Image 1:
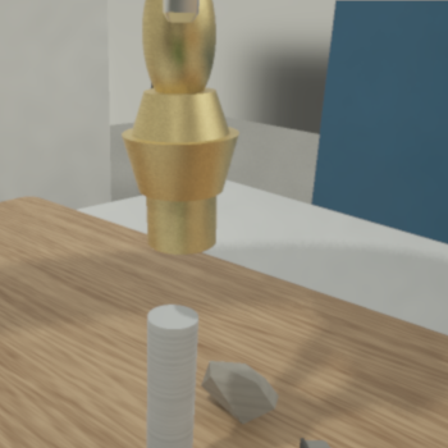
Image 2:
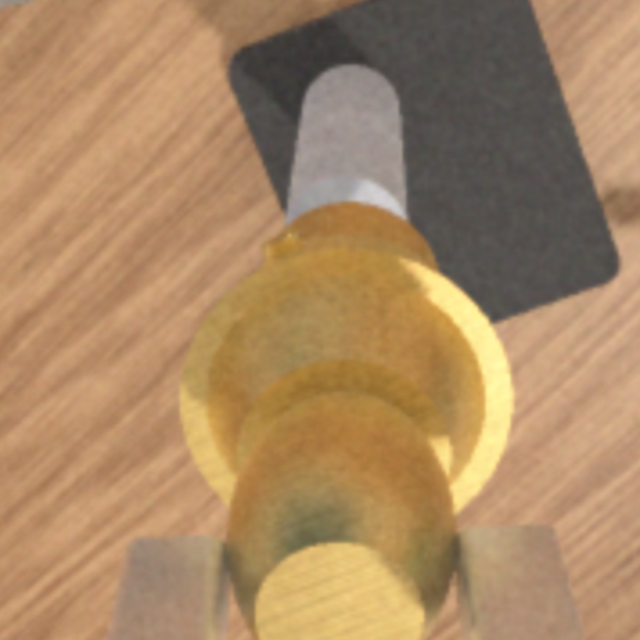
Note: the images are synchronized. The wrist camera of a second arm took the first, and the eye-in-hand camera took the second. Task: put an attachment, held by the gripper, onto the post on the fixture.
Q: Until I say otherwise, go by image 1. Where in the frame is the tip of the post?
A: (173, 316)

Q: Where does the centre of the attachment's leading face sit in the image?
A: (182, 242)

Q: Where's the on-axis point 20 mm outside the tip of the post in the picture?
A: (174, 253)

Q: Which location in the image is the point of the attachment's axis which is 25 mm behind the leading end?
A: (180, 153)

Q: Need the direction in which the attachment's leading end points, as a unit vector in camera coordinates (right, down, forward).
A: [0.01, 0.92, 0.38]

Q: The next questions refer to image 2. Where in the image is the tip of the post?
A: (346, 237)

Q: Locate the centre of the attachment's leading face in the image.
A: (349, 286)

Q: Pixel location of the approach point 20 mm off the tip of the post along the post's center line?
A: (343, 291)

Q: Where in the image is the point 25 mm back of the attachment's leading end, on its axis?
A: (346, 381)

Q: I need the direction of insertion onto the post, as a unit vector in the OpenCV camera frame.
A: [0.01, -0.36, 0.93]

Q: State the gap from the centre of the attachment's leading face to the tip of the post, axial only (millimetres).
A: 23.9 mm

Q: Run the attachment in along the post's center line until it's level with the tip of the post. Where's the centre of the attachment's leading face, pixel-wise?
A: (351, 222)

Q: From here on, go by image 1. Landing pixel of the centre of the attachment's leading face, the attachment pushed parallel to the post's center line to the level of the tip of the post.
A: (179, 317)

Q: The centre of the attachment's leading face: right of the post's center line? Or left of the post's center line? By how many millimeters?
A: right, 2.0 mm

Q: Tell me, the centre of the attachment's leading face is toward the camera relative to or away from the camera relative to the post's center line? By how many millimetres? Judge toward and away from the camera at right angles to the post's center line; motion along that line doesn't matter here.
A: toward, 0.5 mm

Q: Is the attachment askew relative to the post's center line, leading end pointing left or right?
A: right

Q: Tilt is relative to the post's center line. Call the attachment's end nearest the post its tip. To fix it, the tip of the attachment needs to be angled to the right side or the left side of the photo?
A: It needs to be angled to the left side.

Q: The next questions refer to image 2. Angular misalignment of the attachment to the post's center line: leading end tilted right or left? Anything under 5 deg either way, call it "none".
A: none
